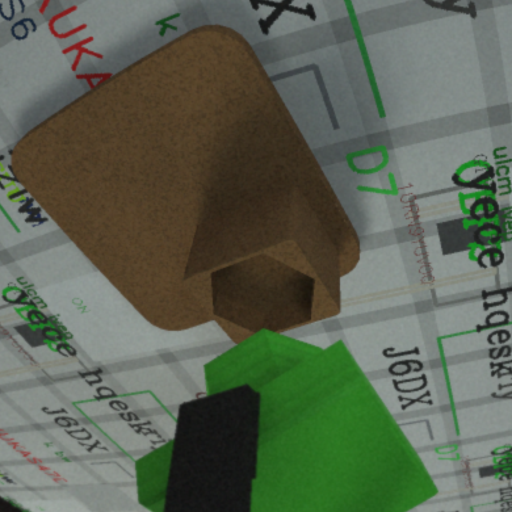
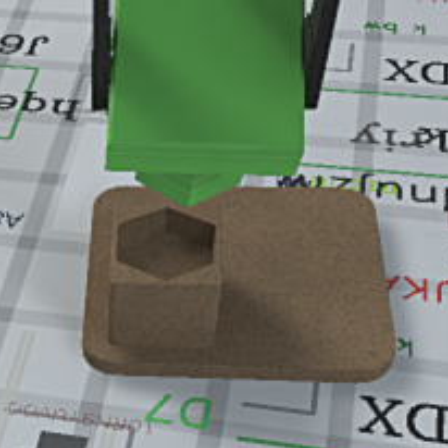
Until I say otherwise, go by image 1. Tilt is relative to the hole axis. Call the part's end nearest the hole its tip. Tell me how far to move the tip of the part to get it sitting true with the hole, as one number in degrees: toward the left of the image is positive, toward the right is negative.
-16°

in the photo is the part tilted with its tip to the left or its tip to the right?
left

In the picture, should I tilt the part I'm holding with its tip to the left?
No

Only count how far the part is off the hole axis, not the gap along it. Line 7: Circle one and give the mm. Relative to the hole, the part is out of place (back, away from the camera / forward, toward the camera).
Forward, toward the camera, 5.7 mm

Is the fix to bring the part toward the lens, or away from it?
Away from the lens, 5.7 mm.

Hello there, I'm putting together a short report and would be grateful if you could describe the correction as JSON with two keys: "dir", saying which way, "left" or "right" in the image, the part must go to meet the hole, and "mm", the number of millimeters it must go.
{"dir": "left", "mm": 2.4}

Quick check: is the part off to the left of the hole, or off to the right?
It's off to the right.

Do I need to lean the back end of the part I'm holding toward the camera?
No.

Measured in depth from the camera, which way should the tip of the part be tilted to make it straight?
Toward the camera
